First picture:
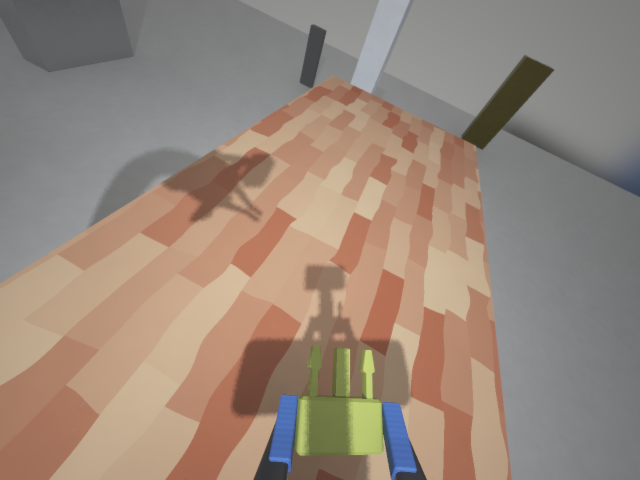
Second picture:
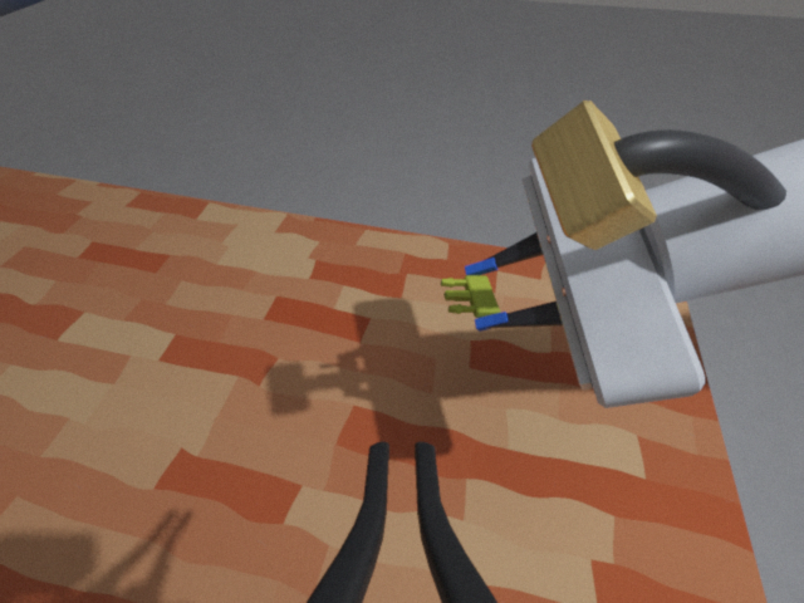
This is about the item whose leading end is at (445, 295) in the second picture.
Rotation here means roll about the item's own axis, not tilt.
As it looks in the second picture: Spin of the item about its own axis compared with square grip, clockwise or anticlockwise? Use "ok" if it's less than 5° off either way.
Anticlockwise
